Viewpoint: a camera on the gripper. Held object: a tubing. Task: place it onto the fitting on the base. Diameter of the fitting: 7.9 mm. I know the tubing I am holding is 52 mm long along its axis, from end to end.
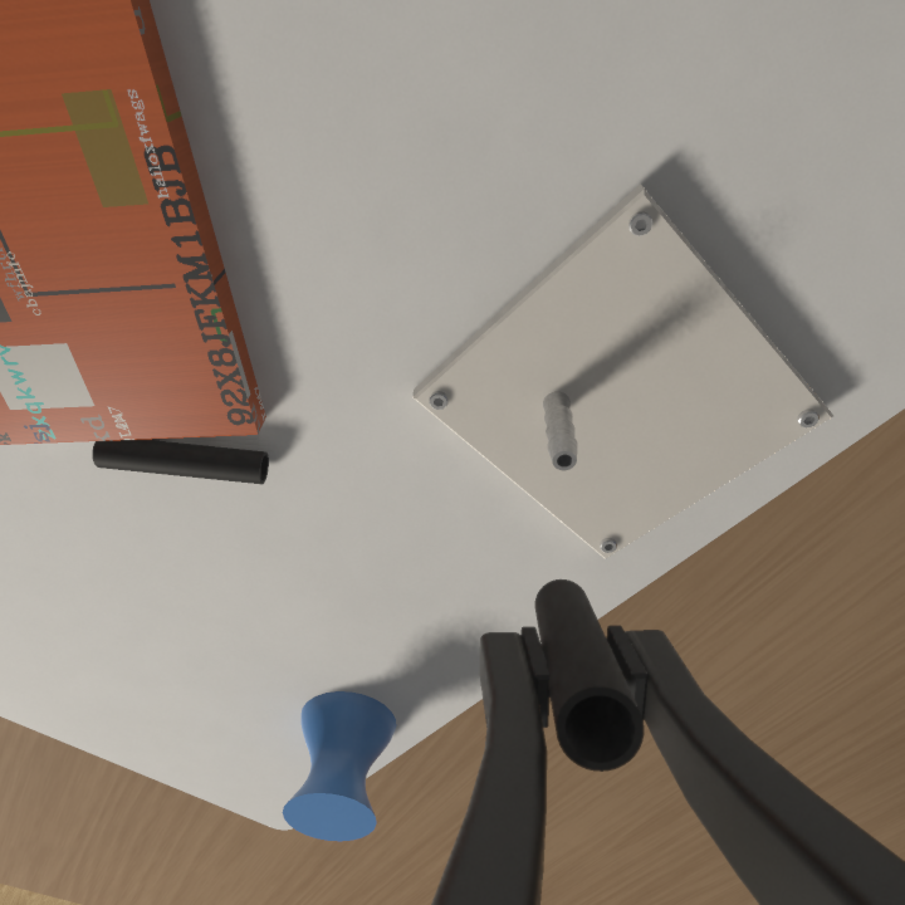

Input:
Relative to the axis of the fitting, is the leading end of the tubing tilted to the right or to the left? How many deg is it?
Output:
Left, 4°
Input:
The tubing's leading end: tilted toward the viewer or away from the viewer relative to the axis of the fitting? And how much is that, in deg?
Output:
Away, 31°
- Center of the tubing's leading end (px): x=561, y=605
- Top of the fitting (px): x=564, y=460
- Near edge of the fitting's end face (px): x=563, y=451
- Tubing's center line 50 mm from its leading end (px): x=597, y=721
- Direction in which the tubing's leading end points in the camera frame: [0.07, -0.06, 1.00]
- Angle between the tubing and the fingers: 13°
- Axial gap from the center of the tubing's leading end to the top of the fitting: 48.4 mm
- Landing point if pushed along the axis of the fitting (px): x=546, y=460
